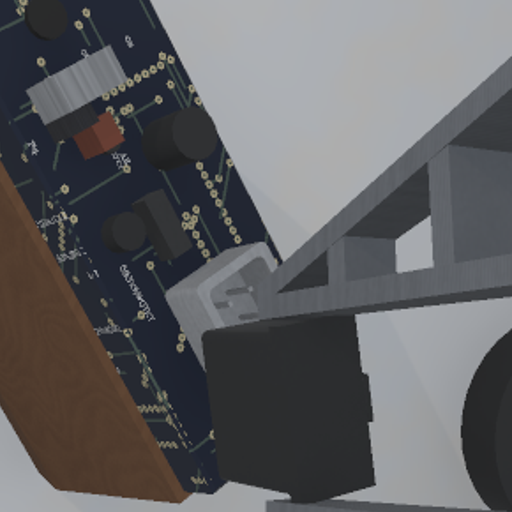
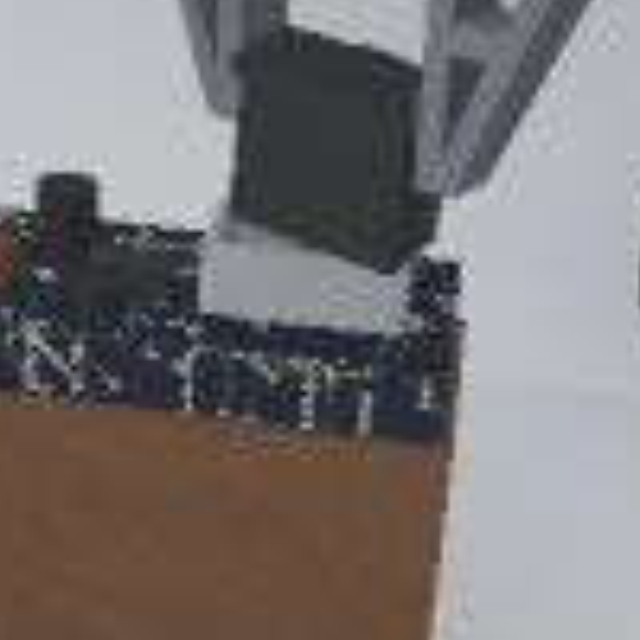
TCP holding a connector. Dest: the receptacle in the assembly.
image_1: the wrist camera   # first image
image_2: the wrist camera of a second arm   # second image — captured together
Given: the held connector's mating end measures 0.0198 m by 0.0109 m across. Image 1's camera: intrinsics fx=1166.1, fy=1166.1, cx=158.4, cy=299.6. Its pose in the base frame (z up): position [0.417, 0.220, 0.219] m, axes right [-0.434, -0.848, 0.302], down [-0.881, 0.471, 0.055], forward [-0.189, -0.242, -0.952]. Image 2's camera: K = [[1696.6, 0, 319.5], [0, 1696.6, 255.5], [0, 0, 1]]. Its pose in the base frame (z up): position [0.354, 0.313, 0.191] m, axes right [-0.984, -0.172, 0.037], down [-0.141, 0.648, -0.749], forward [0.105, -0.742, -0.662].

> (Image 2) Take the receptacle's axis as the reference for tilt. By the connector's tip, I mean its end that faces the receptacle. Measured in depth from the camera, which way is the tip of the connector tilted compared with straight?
Away from the camera
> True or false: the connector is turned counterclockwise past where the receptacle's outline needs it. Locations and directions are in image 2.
False
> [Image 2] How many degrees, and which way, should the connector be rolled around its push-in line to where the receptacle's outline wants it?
22° counterclockwise.
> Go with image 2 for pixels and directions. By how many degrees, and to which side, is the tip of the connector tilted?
2° to the left
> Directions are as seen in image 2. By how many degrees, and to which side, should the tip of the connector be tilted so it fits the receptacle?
2° to the right
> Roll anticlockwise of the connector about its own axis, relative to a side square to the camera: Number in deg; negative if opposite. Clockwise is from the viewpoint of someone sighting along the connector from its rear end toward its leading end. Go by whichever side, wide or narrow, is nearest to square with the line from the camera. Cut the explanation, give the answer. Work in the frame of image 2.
-25
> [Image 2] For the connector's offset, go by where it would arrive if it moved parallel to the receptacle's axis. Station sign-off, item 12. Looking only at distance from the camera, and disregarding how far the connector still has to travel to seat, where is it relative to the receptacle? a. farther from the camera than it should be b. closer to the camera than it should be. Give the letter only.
b
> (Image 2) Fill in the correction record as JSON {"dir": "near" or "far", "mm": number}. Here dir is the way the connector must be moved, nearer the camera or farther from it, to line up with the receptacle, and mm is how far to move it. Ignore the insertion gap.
{"dir": "far", "mm": 12.6}
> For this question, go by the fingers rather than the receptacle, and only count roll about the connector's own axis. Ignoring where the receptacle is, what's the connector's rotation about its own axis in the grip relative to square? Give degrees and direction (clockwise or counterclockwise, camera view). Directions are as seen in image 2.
9° counterclockwise
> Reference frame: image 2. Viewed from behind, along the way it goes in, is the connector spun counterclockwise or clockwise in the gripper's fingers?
counterclockwise
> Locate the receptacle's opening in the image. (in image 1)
(267, 333)
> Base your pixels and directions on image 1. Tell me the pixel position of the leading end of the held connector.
(243, 399)
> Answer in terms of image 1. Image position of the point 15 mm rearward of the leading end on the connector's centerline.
(312, 406)
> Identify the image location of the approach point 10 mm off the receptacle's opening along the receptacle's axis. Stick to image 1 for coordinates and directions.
(311, 329)
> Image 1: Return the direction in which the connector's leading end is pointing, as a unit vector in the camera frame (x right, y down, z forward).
[-0.50, 0.02, 0.87]
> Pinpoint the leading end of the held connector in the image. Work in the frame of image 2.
(331, 228)
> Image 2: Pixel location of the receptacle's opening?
(312, 230)
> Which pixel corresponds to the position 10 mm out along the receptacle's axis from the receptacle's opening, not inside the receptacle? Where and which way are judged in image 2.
(318, 148)
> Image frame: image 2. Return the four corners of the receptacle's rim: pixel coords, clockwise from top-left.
(232, 201), (404, 221), (396, 262), (215, 240)
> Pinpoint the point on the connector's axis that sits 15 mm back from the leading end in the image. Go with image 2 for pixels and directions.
(348, 97)
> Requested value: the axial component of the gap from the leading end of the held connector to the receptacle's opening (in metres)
0.0062 m
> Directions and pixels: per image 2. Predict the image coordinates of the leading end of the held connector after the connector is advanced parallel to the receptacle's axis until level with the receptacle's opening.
(327, 281)
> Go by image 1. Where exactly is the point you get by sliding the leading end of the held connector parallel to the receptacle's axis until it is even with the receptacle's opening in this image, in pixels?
(216, 399)
